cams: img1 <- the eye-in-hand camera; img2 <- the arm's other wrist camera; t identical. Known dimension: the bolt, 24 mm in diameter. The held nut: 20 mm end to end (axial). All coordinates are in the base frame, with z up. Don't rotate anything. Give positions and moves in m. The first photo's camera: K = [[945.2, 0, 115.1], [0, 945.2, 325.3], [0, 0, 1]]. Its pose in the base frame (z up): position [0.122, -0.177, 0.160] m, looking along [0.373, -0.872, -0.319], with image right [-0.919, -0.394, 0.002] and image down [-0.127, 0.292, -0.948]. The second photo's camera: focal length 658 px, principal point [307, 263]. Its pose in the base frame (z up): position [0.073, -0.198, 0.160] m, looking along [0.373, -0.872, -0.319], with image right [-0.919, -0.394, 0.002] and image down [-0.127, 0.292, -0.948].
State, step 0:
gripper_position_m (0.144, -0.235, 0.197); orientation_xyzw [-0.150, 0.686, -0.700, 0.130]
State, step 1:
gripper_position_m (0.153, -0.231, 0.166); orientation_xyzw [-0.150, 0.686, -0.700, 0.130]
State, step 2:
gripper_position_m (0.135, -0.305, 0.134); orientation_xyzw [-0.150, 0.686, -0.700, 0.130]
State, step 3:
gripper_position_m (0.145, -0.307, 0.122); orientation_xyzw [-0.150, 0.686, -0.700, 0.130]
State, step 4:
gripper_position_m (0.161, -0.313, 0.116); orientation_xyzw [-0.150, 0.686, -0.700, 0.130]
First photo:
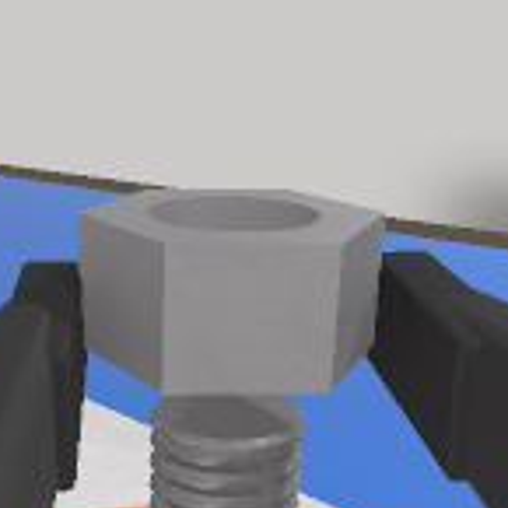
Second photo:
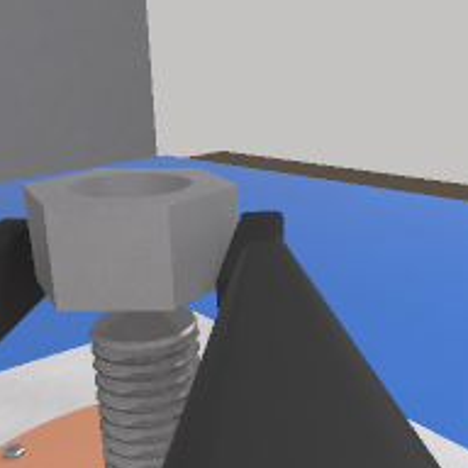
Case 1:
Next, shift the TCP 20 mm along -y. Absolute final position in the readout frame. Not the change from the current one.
(0.161, -0.333, 0.116)
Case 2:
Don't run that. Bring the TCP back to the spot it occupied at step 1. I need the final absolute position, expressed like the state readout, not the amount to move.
(0.153, -0.231, 0.166)
